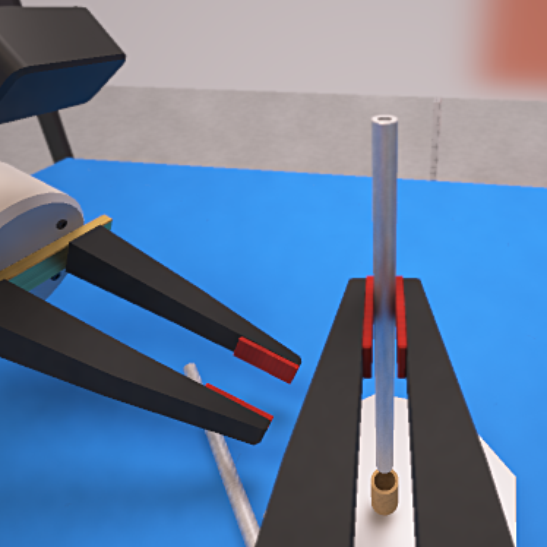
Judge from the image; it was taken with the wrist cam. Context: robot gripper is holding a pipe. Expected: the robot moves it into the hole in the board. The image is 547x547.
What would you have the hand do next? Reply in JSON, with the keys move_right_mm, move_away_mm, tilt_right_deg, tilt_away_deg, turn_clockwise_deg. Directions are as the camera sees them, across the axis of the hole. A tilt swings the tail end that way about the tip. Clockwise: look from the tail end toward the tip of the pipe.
{"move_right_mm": 0.0, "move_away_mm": -0.5, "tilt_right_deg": 0, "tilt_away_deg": 0, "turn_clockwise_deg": 0}

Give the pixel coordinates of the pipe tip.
(384, 464)

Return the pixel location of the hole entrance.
(384, 480)

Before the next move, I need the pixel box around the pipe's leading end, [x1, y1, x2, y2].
[376, 456, 393, 473]

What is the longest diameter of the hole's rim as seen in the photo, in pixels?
21

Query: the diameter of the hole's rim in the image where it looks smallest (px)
21

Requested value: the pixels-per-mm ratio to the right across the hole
2.5

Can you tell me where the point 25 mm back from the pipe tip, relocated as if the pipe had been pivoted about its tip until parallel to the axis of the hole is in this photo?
(384, 421)
